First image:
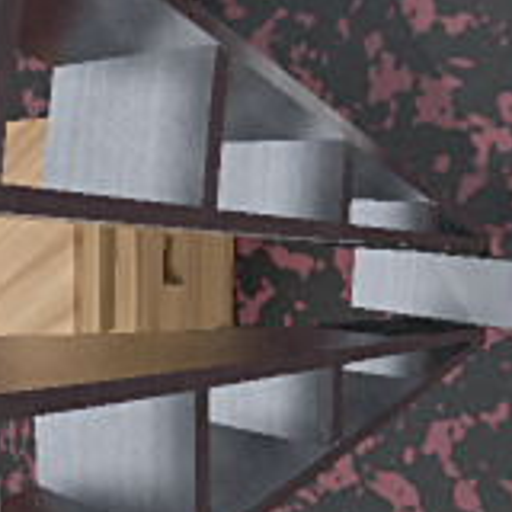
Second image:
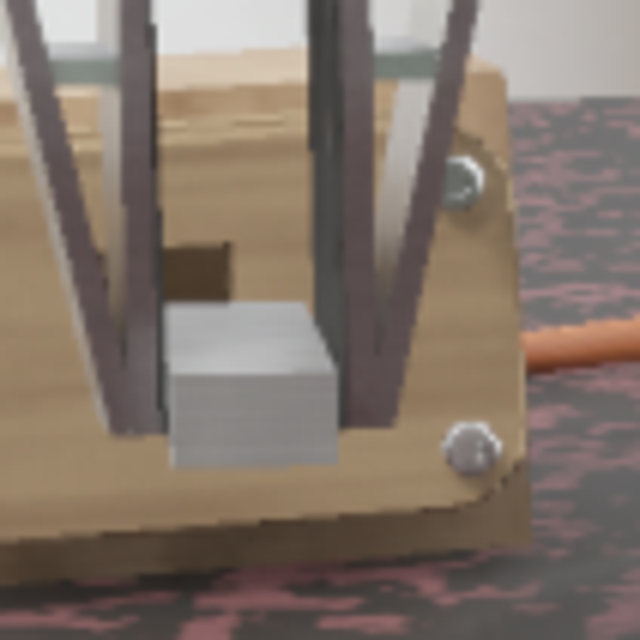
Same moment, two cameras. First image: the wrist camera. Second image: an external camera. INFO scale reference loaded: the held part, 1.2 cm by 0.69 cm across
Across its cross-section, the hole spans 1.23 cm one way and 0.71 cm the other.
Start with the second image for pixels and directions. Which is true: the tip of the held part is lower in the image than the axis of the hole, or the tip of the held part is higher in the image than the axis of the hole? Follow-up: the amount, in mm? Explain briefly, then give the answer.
Tip at (228, 347), hole at (165, 287)
Gap along the axis ≈ 56.5 mm
Pushed straight in, it lands at (164, 276)
Its miss has a component of 11.5 px toward the top of the picture
Scale that way ≈ 11.41 px/mm
Offset = 11.5 / 11.41 = 1.0 mm
Answer: 1.0 mm higher
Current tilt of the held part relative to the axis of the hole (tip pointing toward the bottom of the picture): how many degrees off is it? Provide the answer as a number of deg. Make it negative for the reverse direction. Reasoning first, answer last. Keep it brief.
Tip at (228, 347)
30 mm back along its center line: (250, 407)
If it were straight, that would be at (269, 391)
The difference has a component of 15.4 px toward the bottom of the picture
At about 13.5 px/mm, that's 15.4 / 13.5 = 1.1 mm
Its tail end leans asin(1.1 / 30) = 2° that way, so its tip points toward the top of the picture
Answer: -2
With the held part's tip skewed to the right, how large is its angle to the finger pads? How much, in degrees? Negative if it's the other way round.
3
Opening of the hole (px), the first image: (174, 260)
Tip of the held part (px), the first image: (362, 275)
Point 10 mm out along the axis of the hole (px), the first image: (202, 262)
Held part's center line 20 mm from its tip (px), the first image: (451, 286)
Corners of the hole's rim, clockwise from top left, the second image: (92, 251), (231, 242), (237, 323), (98, 332)
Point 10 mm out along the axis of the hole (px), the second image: (175, 299)
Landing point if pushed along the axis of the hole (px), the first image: (171, 260)
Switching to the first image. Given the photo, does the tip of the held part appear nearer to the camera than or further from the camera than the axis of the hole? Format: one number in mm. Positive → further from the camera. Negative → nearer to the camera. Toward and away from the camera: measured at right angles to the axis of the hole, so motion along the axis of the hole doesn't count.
-1.0
